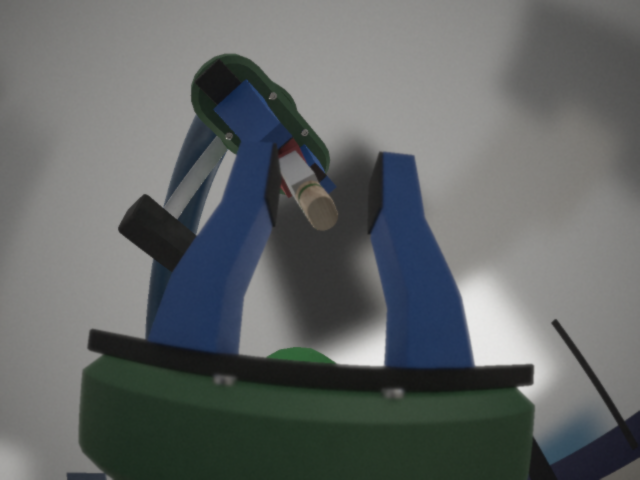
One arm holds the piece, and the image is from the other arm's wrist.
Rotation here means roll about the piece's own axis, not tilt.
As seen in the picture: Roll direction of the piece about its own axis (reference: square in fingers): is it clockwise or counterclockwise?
Clockwise
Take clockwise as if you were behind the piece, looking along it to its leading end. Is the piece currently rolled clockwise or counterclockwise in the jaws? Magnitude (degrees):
15° counterclockwise
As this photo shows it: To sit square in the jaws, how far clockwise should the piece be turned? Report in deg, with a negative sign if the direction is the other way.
-15
